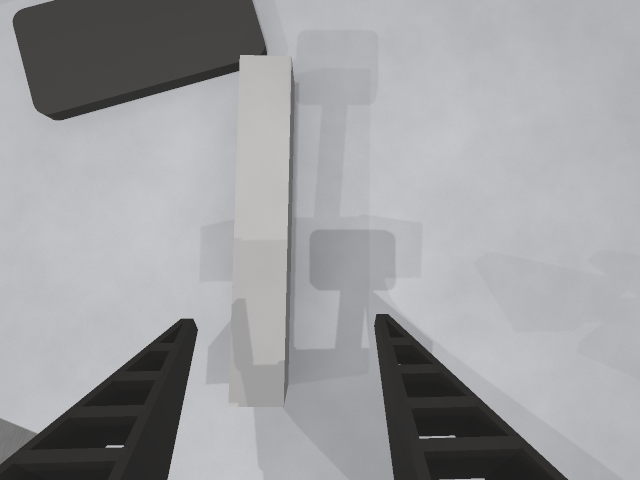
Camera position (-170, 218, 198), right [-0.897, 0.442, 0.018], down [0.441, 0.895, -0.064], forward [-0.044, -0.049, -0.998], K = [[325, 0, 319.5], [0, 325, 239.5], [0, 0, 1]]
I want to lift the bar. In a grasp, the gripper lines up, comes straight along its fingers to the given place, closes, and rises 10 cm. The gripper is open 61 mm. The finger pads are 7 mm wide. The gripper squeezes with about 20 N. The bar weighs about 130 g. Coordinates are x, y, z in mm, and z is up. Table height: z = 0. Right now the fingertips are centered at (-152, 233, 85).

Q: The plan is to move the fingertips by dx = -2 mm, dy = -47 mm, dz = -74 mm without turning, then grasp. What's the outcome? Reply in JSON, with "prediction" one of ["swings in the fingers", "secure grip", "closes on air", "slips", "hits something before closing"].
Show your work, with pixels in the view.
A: Open fingertips: (211, 223) and (317, 221)
Their height above the table: 12 mm
Way in: clear.
The fingers overlap it by 28 mm from their tips.
Width at the pads: 28 mm
Once gripped, the pads press on it head-on.
Weight: about 130 g
Center of mass: (265, 227)
The pads can hold that.
Answer: {"prediction": "secure grip"}

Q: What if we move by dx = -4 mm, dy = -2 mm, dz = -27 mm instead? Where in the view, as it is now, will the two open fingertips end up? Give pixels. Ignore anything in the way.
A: (225, 302) and (368, 299)

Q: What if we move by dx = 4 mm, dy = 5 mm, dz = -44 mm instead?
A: (227, 319) and (356, 316)

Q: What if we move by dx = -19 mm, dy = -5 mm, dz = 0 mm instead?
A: (241, 285) and (418, 281)

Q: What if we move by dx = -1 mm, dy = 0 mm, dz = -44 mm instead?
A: (231, 305) and (359, 302)

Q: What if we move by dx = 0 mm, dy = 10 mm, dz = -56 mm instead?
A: (243, 320) and (363, 317)

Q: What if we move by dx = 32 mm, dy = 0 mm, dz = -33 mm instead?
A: (156, 342) and (297, 338)

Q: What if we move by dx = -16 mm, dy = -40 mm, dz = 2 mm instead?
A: (186, 197) and (365, 194)

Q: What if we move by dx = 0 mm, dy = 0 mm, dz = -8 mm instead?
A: (204, 319) and (370, 315)
